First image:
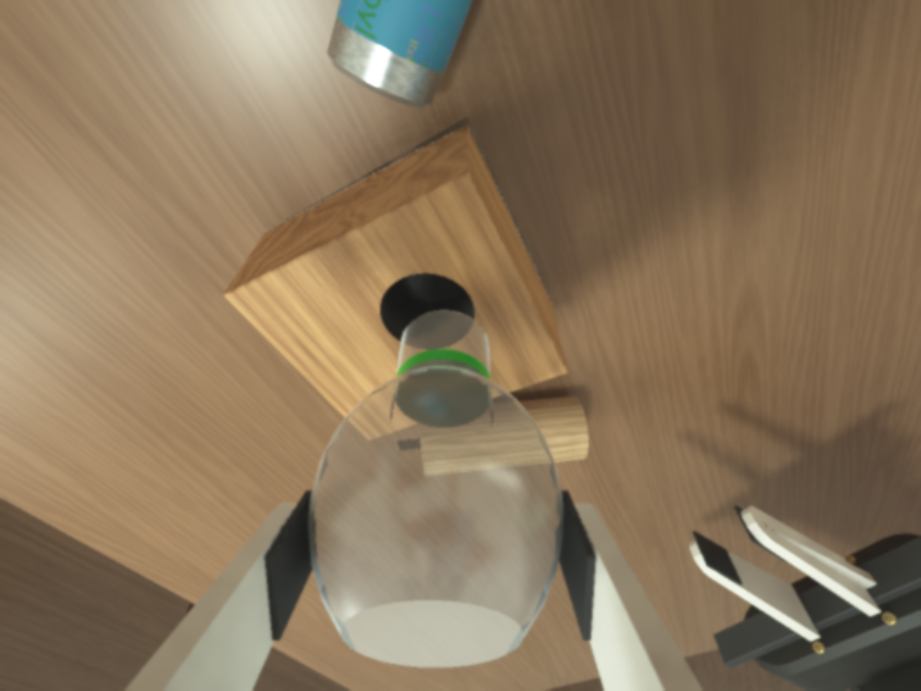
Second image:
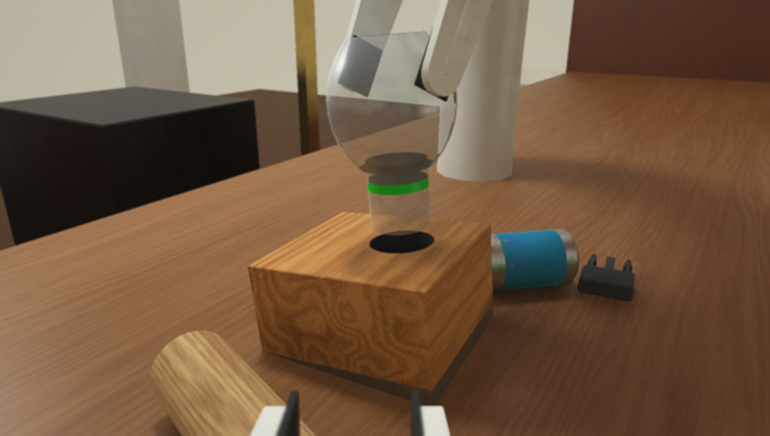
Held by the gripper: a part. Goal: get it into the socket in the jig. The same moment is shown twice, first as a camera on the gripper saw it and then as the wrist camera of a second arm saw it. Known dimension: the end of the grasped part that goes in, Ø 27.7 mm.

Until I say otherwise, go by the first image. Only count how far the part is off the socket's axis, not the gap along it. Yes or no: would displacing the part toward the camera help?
Yes
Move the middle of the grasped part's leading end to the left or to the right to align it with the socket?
Left
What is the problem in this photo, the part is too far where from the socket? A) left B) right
B
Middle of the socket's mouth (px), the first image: (427, 313)
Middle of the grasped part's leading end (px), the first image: (445, 343)
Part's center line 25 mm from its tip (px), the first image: (442, 401)
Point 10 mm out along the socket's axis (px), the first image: (425, 332)
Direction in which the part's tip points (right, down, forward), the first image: [0.00, -0.64, 0.77]
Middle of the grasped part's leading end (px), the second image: (401, 225)
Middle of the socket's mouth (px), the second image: (401, 241)
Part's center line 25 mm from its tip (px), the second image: (397, 172)
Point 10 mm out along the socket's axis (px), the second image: (400, 221)
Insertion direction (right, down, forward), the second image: [0.08, 0.95, 0.30]
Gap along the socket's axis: 10.5 mm
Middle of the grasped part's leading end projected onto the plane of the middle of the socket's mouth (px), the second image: (402, 246)
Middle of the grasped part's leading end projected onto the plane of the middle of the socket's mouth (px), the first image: (446, 323)
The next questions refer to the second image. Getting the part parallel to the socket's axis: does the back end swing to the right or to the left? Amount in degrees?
0 degrees
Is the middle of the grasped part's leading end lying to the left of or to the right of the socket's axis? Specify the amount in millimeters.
0.3 mm right
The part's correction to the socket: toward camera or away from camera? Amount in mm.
Away from camera, 7.3 mm.
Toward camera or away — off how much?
7.3 mm toward the camera.
